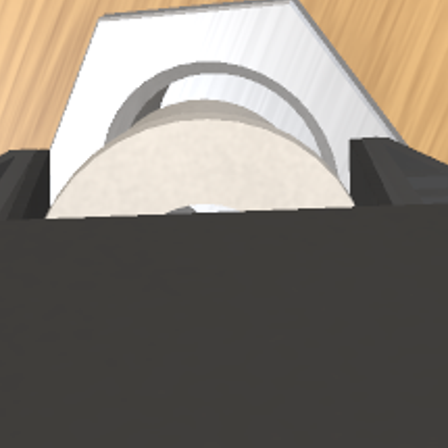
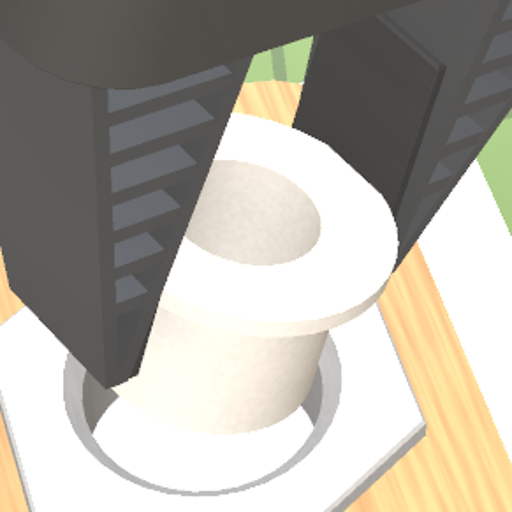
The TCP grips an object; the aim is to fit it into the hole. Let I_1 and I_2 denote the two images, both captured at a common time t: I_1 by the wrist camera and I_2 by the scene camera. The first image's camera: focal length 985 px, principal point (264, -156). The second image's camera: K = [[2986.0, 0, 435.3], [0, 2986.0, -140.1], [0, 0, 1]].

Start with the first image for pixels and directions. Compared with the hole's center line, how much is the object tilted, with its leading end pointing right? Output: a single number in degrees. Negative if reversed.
-17
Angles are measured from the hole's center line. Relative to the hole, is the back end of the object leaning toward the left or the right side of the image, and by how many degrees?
Toward the right side, 17 degrees
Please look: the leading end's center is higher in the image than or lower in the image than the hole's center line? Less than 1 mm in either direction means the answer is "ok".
ok
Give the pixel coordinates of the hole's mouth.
(216, 184)
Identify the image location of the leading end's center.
(202, 203)
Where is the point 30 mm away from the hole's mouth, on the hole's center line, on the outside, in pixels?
(121, 318)
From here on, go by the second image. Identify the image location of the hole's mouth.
(202, 378)
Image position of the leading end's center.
(201, 352)
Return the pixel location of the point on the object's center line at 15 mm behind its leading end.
(233, 243)
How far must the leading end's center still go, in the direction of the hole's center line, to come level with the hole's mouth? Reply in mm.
5.0 mm
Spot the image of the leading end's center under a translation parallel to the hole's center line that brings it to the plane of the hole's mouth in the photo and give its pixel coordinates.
(201, 381)
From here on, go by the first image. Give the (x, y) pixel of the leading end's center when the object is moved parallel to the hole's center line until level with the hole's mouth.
(214, 185)
